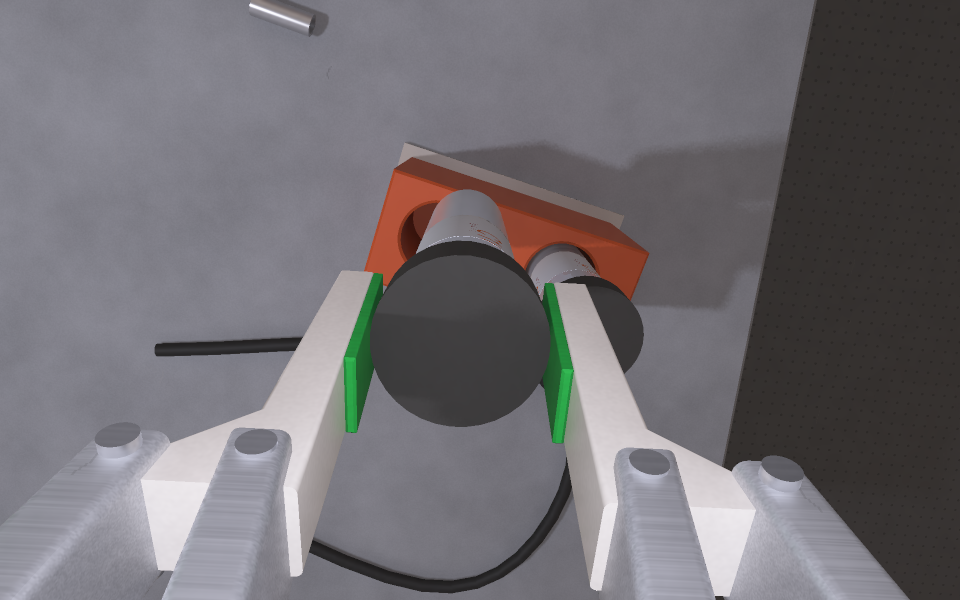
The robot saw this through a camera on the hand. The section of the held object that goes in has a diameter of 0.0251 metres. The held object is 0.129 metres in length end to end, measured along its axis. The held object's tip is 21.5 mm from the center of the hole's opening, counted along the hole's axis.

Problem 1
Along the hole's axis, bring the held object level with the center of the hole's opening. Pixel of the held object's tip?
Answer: [467, 216]
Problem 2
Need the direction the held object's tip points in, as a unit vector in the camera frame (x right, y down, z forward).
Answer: [-0.01, -0.26, 0.97]
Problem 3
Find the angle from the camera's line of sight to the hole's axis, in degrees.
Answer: 10.4 degrees
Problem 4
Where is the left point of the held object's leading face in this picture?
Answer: [434, 225]
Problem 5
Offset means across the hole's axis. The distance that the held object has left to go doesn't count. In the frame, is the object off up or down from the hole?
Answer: up
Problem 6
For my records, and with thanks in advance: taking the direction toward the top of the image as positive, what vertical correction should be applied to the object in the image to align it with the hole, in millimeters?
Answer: -9.0 mm
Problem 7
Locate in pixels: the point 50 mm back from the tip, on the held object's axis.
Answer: [465, 253]
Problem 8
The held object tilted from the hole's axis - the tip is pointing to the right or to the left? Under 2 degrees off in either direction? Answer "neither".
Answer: neither
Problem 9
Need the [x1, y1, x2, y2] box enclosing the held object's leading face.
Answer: [434, 193, 499, 257]
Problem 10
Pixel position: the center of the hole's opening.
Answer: [437, 240]
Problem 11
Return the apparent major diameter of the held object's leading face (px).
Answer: 65 px
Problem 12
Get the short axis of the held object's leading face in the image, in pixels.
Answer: 64 px
